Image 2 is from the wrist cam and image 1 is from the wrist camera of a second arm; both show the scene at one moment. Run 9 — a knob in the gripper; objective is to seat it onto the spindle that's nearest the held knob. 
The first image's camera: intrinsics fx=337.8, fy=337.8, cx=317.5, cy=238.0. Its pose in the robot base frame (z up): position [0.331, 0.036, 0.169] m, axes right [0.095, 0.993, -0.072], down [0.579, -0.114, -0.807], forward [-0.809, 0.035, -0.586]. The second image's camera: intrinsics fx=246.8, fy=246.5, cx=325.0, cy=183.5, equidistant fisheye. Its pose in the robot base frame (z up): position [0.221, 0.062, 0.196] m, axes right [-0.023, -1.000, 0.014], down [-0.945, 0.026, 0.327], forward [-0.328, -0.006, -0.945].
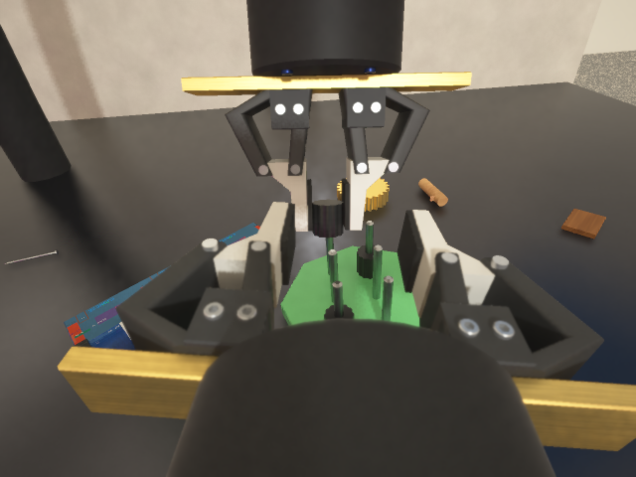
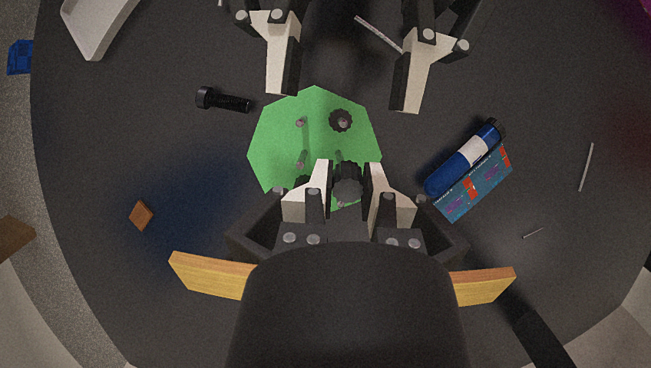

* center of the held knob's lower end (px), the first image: [328, 233]
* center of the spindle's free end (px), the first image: [332, 250]
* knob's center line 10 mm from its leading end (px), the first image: [327, 215]
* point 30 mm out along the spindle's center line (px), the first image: [329, 204]
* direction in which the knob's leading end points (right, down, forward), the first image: [0.02, 0.95, 0.31]
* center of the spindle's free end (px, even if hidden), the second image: [342, 166]
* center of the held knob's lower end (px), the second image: [347, 172]
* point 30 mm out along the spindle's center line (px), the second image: [347, 182]
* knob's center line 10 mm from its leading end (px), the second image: [347, 182]
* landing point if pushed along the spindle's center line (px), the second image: [345, 166]
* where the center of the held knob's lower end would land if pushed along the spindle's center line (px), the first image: [329, 250]
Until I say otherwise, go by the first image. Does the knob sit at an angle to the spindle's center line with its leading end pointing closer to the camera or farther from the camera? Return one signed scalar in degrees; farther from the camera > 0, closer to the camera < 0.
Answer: -18
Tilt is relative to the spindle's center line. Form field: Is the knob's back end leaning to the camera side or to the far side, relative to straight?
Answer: The back end leans 18° to the far side.
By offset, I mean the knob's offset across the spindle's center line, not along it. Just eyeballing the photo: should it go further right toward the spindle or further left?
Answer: It should go further right.
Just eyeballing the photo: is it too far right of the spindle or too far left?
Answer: It's too far left.
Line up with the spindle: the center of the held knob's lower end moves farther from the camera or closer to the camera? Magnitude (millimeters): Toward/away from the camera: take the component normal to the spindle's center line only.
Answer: 0.1 mm closer
